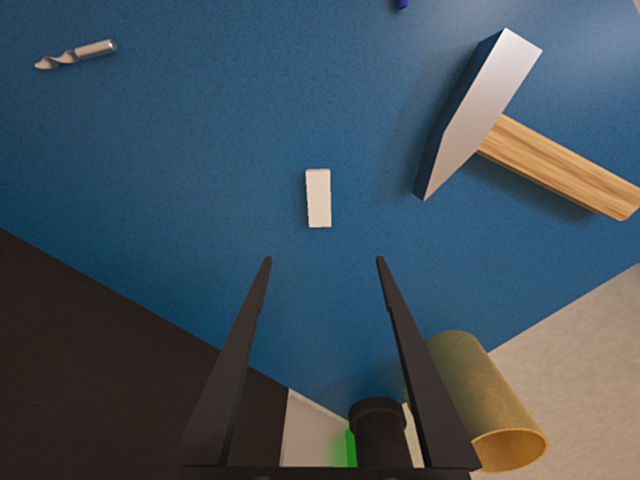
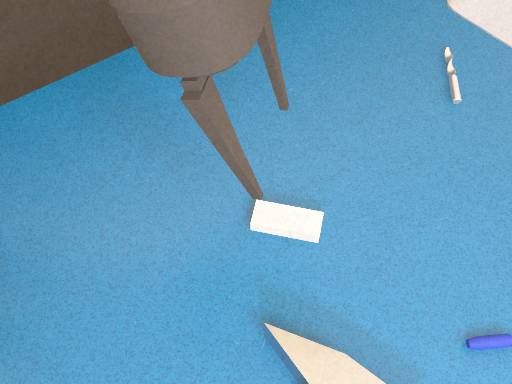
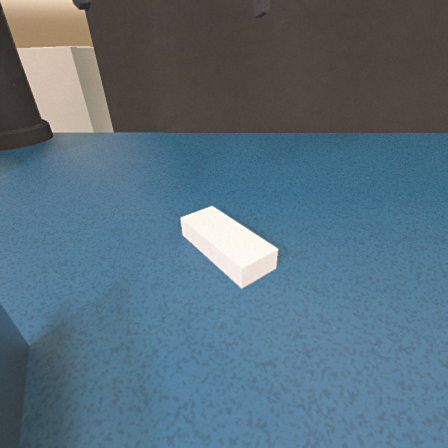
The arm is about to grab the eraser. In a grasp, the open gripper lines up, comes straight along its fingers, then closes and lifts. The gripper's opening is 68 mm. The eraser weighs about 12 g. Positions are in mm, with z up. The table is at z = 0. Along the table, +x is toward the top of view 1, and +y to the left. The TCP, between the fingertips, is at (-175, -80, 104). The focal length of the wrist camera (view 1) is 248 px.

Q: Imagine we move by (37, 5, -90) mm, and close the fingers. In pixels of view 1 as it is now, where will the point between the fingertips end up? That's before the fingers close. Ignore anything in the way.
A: (318, 175)

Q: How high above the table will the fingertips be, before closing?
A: 14 mm

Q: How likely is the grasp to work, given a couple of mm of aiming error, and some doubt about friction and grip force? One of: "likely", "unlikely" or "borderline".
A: borderline
